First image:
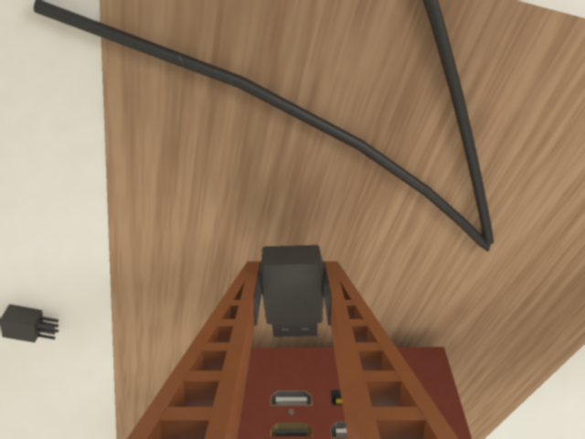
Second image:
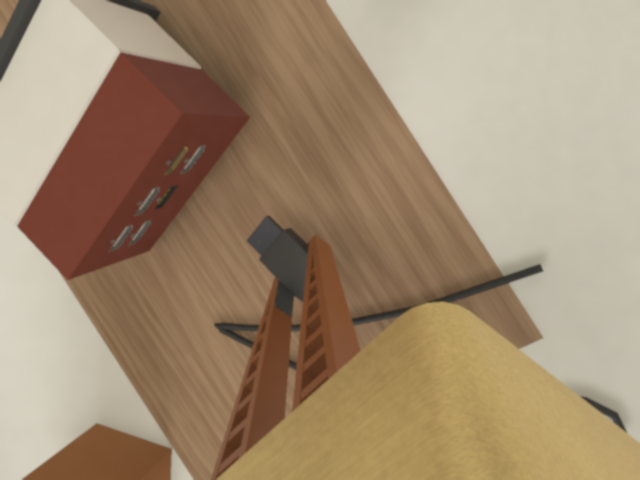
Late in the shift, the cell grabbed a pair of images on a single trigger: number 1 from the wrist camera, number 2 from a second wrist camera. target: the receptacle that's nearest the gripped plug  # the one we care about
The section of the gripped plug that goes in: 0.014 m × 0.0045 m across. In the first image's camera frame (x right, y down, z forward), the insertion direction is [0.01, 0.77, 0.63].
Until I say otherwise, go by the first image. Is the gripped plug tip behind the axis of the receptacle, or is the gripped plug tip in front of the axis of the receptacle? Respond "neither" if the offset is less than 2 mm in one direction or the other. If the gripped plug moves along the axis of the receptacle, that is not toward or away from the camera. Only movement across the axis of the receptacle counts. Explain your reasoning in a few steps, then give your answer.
The first image: tip at (295, 330), receptacle at (291, 397)
The second image: tip at (258, 227), receptacle at (193, 159)
Let g be the gap along the axis, d the offset away from the first image's camera, and s the offset to the right in the first image
s ≈ 1.8 mm
In the first image it looks 19.9 mm out along the axis: 0.49 g + 0.87 d - 0.01 s = 19.9
In the second image it looks 36.1 mm out along the axis: 0.93 g + 0.32 d + 0.16 s = 36.1
Solving: g = 38.0 mm, d = 1.5 mm
Final answer: neither

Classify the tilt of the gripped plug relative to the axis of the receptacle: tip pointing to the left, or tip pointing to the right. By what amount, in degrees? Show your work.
Tip at (295, 330)
30 mm back along its center line: (291, 268)
If it were straight, that would be at (294, 263)
The difference has a component of 3.4 px to the left
At about 3.63 px/mm, that's 3.4 / 3.63 = 0.9 mm
Its tail end leans asin(0.9 / 30) = 2° that way, so its tip points to the right
Final answer: Right, 2°

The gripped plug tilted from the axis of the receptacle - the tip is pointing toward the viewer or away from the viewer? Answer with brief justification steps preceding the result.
If it were straight, the gripped plug would be seen about 37° from end-on
It's seen about 33° from end-on
Its tail end leans 37 - 33 = 4° toward the viewer, so its tip points away from the viewer
Final answer: Away
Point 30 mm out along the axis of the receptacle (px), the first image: (290, 349)
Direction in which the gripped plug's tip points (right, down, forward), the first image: [0.04, 0.73, 0.68]
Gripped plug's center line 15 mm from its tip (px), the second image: (284, 253)
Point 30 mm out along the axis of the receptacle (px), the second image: (245, 211)
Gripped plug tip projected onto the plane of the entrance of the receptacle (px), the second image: (193, 162)
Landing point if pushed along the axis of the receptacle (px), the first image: (296, 393)
